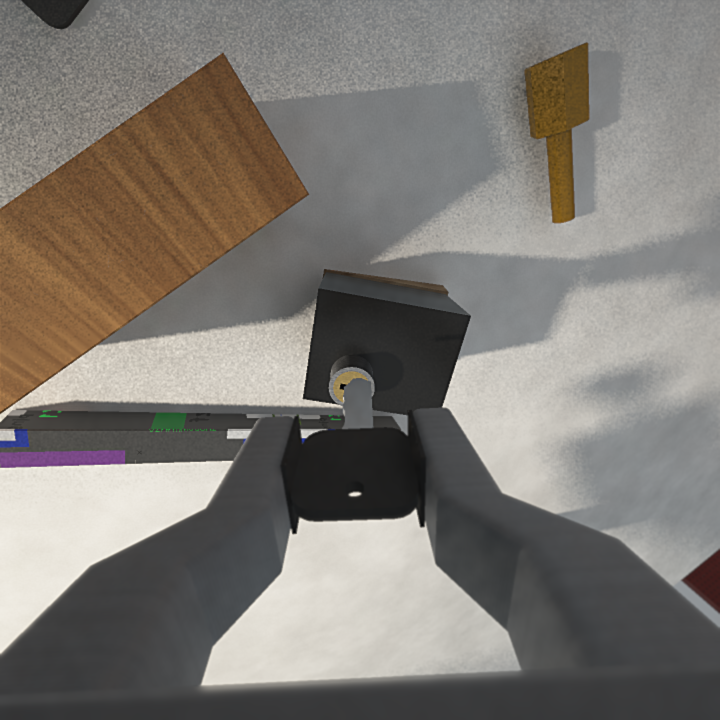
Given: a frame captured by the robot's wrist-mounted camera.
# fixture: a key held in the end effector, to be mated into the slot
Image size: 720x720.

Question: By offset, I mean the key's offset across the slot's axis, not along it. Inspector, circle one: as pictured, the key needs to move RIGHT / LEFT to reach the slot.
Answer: Left

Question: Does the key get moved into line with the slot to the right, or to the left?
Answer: left

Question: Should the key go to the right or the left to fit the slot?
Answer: It should go to the left.

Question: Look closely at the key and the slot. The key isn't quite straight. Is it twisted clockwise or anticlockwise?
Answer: anticlockwise

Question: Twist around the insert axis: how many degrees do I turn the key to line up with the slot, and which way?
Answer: 14°, clockwise

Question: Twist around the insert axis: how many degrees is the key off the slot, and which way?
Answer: 14°, counterclockwise

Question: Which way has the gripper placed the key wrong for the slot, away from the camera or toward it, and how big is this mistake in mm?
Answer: Toward the camera, 12.9 mm.
